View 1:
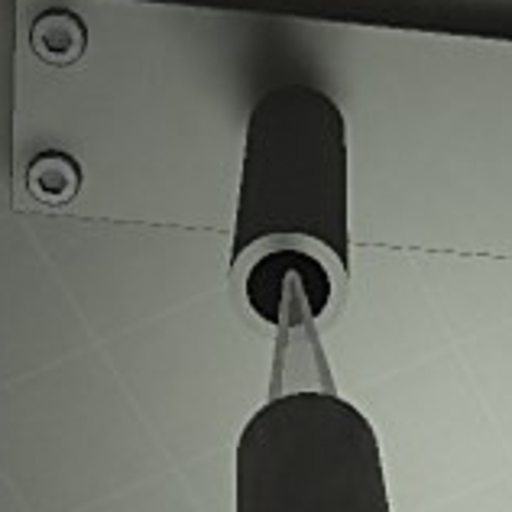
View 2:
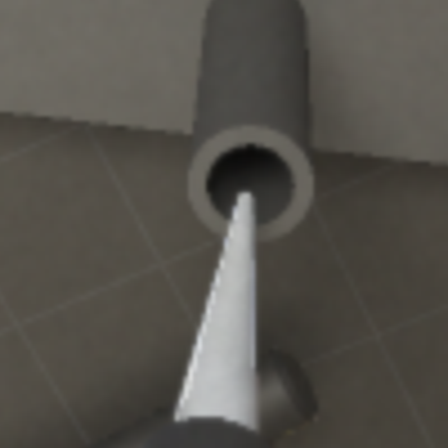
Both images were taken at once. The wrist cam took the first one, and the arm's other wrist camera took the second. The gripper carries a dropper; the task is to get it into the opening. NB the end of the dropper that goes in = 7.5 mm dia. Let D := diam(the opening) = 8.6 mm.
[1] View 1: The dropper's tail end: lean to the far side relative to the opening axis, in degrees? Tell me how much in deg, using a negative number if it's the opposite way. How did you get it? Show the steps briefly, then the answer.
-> If it were straight, the dropper would be seen about 23° from end-on
It's seen about 18° from end-on
Its tail end leans 23 - 18 = 5° to the near side, so its tip points to the far side
Answer: -5
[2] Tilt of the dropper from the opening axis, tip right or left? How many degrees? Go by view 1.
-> left, 2°
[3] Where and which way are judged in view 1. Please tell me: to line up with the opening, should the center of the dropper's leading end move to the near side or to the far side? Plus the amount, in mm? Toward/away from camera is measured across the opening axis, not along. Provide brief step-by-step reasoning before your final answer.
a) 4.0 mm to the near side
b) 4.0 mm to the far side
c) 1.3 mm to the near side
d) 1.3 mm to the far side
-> View 1: tip at (291, 277), opening at (288, 288)
View 2: tip at (246, 199), opening at (250, 185)
Let g be the gap along the axis, d the offset away from view 1's camera, and s the offset to the right in view 1
s ≈ 0.3 mm
In view 1 it looks -1.1 mm out along the axis: 0.4 g + 0.92 d = -1.1
In view 2 it looks 1.3 mm out along the axis: 0.39 g - 0.92 d - 0.04 s = 1.3
Solving: g = 0.3 mm, d = -1.3 mm
Answer: d
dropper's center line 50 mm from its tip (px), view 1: (309, 481)
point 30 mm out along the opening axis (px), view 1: (280, 424)
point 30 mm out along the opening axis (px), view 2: (246, 326)
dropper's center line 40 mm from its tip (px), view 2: (214, 434)
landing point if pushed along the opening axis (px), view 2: (246, 198)
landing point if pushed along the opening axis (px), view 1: (292, 276)
